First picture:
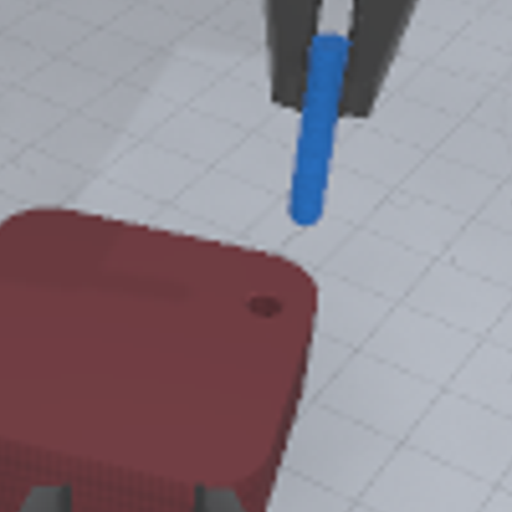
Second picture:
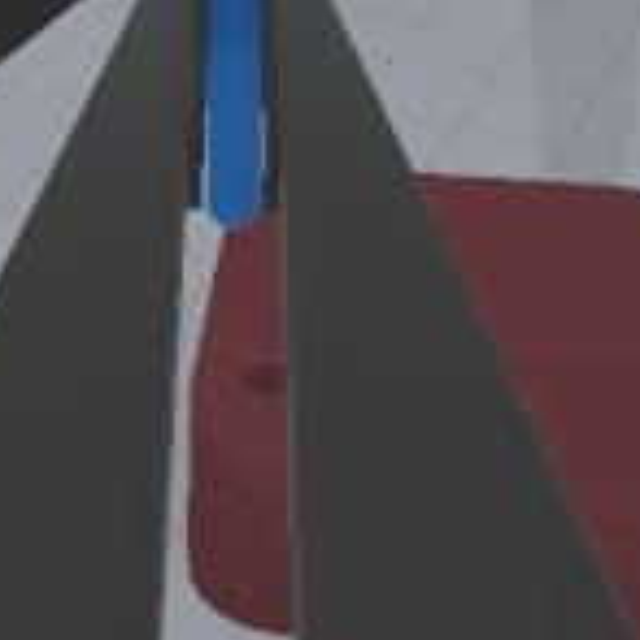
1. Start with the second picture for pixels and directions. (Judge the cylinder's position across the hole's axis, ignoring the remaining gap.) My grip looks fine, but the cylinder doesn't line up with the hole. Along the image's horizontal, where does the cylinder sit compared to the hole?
To the left of it.
